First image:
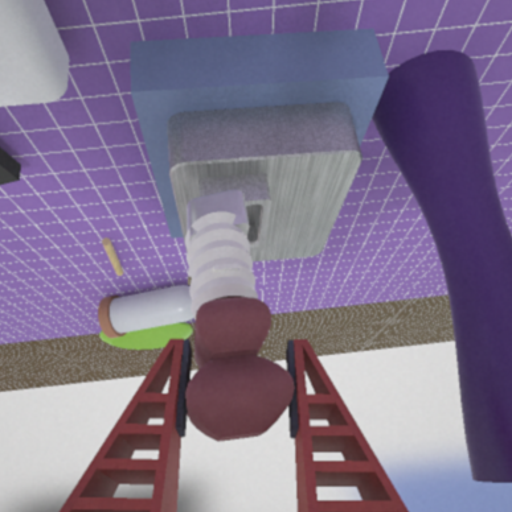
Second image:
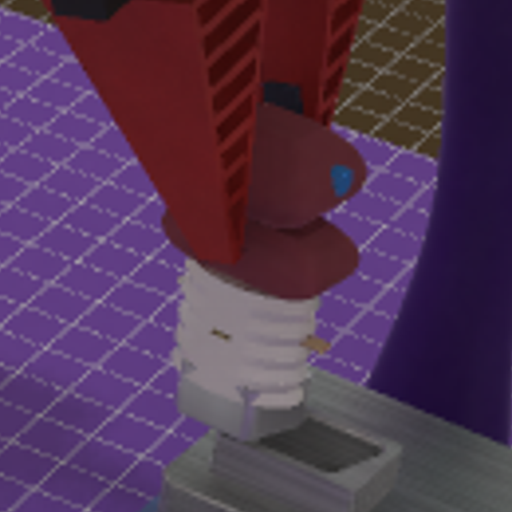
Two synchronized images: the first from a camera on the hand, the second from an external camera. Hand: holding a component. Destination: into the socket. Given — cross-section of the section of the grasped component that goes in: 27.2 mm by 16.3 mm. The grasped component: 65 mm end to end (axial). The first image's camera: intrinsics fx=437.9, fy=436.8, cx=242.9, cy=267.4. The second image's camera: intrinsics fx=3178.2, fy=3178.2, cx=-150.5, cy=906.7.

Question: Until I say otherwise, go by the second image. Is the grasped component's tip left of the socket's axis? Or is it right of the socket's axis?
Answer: left
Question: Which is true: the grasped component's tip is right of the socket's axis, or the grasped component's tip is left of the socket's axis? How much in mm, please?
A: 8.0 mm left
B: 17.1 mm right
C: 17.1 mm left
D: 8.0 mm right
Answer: C
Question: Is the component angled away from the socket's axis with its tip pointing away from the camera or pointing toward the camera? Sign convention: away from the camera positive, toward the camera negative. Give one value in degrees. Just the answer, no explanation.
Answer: -2
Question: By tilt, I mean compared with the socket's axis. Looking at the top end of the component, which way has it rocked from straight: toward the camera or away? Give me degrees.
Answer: Away from the camera, 2°
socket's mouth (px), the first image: (235, 227)
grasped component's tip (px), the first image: (213, 214)
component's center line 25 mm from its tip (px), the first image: (222, 288)
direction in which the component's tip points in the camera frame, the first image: [-0.13, -0.90, 0.42]
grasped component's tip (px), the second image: (230, 412)
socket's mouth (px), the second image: (310, 438)
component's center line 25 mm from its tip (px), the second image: (248, 305)
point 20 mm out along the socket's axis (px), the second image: (327, 355)
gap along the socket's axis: 3.1 mm
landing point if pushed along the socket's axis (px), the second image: (227, 425)
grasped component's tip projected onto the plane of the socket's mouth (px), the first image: (212, 205)
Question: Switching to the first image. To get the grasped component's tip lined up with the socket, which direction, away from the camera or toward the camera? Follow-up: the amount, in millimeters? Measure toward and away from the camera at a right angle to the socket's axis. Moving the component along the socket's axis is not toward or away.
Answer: 15.7 mm away
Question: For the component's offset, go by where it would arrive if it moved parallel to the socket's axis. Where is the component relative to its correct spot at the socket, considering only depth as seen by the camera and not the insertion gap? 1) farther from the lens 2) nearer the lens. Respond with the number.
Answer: 2
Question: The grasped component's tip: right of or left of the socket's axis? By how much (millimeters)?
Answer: 6.8 mm left
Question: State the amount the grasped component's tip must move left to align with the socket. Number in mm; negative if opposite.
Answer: -6.8
